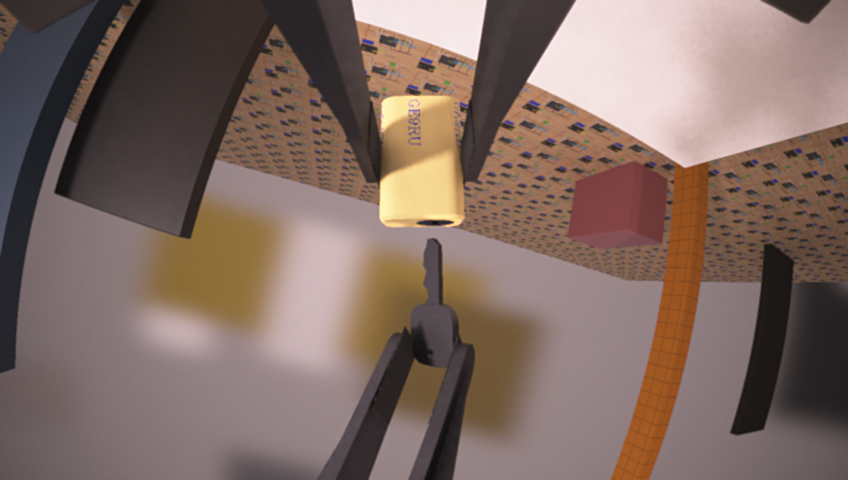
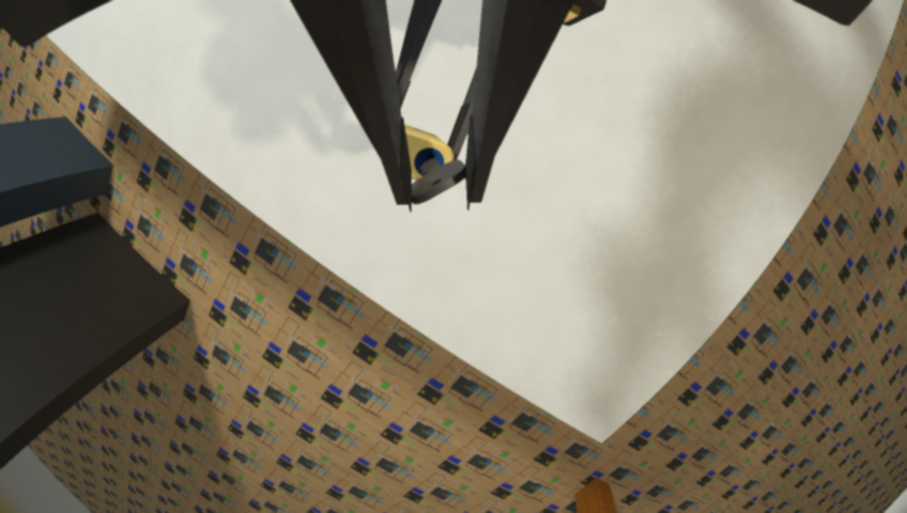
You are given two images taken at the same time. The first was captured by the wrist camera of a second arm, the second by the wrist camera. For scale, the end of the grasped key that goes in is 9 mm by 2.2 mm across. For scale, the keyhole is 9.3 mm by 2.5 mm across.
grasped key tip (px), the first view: [431, 238]
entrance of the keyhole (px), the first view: [435, 222]
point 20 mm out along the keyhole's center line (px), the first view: [436, 274]
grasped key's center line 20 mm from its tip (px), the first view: [432, 290]
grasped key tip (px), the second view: [427, 163]
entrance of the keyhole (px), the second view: [429, 162]
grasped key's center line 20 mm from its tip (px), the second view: [432, 172]
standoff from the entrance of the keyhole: 6.2 mm
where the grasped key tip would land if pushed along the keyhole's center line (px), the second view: [426, 161]
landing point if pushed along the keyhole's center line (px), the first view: [431, 222]

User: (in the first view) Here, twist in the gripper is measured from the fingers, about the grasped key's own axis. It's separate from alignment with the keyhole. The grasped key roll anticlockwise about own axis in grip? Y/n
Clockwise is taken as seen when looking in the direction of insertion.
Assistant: yes

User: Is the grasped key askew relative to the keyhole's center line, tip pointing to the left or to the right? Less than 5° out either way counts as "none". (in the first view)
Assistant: none

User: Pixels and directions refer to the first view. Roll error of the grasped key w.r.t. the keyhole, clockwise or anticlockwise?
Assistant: clockwise

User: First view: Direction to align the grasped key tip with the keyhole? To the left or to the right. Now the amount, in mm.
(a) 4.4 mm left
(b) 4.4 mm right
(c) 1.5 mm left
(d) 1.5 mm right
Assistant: d

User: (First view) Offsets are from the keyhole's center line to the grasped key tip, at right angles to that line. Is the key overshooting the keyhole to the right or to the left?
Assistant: left
